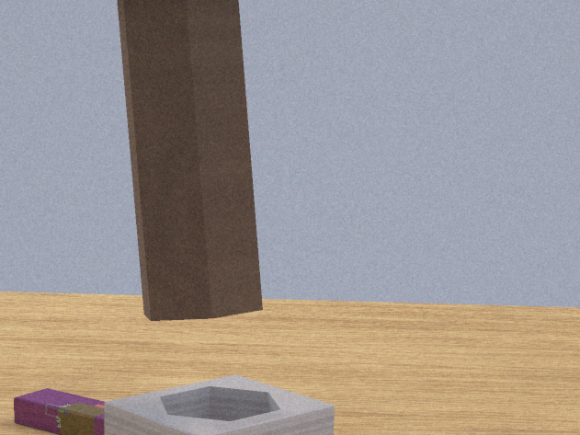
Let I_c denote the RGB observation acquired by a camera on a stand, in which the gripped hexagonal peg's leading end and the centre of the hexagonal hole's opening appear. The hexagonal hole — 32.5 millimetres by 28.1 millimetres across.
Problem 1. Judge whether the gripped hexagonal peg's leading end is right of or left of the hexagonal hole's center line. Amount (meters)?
0.0044 m left
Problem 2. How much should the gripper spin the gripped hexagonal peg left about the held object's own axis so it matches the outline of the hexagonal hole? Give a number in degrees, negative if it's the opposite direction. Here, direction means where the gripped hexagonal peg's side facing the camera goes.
0
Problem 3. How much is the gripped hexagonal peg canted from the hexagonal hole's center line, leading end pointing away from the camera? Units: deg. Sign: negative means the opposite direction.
-6
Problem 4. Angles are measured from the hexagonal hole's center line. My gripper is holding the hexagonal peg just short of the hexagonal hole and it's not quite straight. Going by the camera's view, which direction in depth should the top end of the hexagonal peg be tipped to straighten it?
Toward the camera
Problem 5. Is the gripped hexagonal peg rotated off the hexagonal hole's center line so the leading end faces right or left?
right
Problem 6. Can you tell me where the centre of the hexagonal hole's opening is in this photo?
(219, 403)
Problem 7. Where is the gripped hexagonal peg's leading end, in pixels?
(202, 312)
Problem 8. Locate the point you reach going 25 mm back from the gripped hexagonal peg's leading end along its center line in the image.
(194, 211)
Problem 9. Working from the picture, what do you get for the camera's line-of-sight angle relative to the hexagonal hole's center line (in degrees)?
74
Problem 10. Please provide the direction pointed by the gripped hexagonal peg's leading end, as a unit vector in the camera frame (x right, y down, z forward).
[0.07, 0.99, 0.09]
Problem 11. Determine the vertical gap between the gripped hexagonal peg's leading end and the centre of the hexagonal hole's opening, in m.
0.0231
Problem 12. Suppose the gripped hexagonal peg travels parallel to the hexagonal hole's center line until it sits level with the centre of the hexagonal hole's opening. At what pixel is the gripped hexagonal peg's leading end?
(202, 402)
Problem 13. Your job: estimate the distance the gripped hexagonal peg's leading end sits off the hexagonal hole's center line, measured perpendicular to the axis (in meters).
0.0044
